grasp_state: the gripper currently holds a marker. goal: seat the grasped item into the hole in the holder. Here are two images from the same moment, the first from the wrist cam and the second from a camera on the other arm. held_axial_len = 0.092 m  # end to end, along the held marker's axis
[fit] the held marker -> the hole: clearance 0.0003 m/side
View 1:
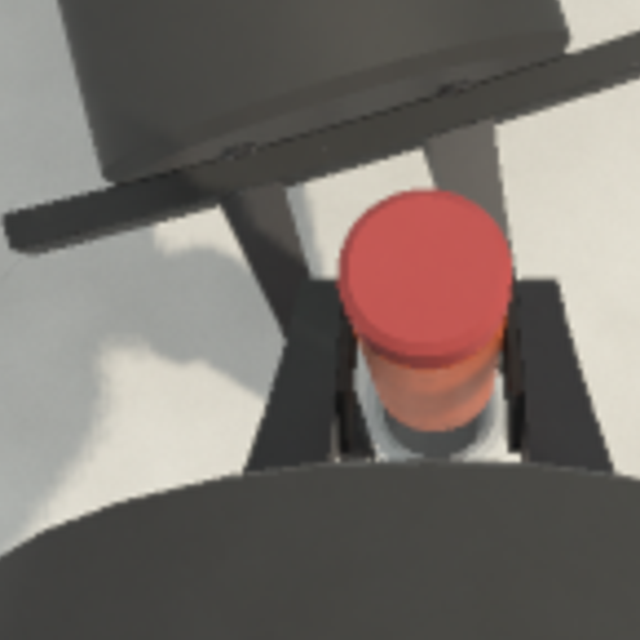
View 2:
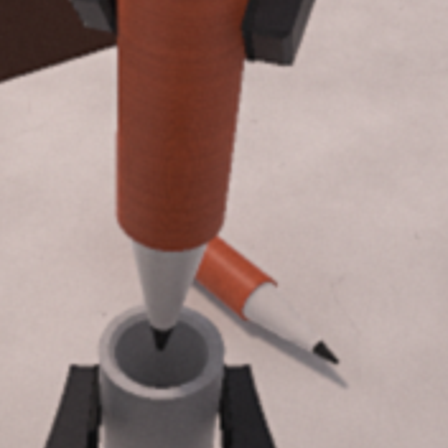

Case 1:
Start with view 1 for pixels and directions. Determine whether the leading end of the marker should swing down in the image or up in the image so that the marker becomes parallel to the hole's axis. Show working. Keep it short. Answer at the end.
Leading end at (437, 405)
50 mm back along its center line: (432, 349)
If it were straight, that would be at (451, 374)
The difference has a component of 24.9 px up in the image
At about 8.5 px/mm, that's 24.9 / 8.5 = 2.9 mm
Its back end leans asin(2.9 / 50) = 3° that way, so its leading end points down in the image
So: Up

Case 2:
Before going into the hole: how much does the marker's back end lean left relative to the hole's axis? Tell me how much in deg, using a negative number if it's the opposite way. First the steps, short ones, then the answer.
Leading end at (437, 405)
50 mm back along its center line: (432, 349)
If it were straight, that would be at (451, 374)
The difference has a component of 19.1 px left
At about 8.76 px/mm, that's 19.1 / 8.76 = 2.2 mm
Its back end leans asin(2.2 / 50) = 3° that way, so its leading end points right
So: 3

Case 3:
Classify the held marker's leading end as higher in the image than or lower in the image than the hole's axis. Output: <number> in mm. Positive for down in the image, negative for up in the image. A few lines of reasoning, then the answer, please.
Leading end at (437, 405), hole at (436, 405)
Gap along the axis ≈ 0.2 mm
Pushed straight in, it lands at (437, 405)
Its miss has a component of 0.3 px down in the image
Scale that way ≈ 6.58 px/mm
Offset = 0.3 / 6.58 = 0.0 mm
So: 0.0

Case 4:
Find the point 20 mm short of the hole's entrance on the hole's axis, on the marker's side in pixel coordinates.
(440, 394)

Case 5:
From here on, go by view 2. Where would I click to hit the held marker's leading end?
(160, 347)

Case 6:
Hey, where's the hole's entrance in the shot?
(161, 348)

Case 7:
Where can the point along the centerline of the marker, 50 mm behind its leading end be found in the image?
(177, 116)

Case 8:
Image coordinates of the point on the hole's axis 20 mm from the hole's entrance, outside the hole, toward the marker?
(164, 265)

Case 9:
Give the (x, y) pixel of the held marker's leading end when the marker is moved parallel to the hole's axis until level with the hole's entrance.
(160, 347)
